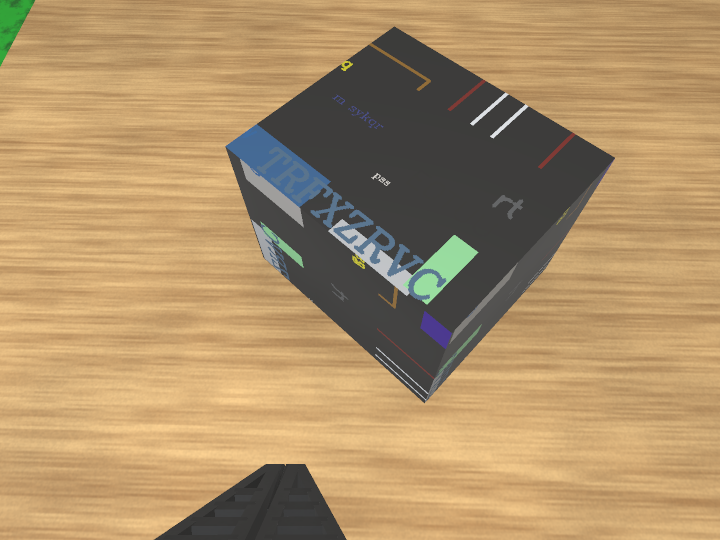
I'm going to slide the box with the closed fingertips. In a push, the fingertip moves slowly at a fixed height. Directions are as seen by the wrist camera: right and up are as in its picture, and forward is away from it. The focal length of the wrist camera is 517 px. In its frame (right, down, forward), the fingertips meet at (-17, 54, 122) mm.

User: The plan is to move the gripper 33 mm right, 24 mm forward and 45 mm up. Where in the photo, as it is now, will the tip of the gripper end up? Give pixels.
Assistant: (414, 303)

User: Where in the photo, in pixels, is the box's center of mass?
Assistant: (409, 216)

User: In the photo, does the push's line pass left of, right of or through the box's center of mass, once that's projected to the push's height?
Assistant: Right of it

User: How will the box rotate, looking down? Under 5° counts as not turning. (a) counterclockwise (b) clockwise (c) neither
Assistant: a
